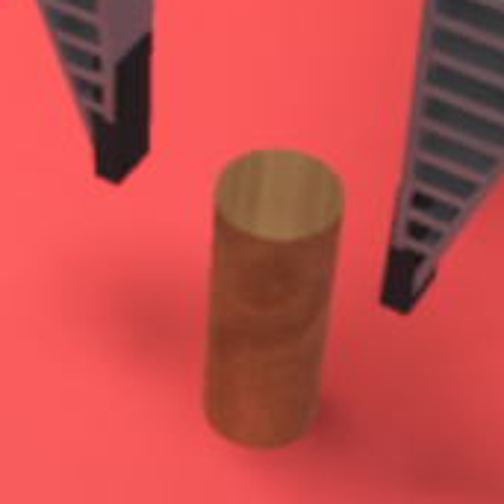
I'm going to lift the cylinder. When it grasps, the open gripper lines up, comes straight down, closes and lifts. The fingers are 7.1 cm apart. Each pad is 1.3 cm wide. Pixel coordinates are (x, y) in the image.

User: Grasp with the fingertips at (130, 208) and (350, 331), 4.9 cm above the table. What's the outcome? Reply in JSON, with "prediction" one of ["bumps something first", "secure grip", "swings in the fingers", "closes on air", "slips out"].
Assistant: {"prediction": "secure grip"}
